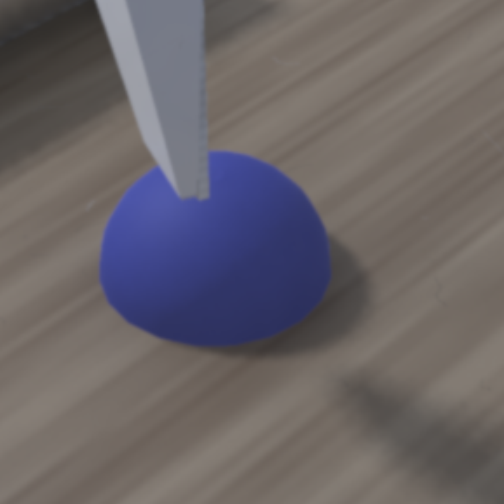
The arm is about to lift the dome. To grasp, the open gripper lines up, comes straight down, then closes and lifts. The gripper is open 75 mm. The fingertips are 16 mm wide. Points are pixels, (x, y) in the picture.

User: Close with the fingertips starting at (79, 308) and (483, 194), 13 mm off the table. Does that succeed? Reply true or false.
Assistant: false
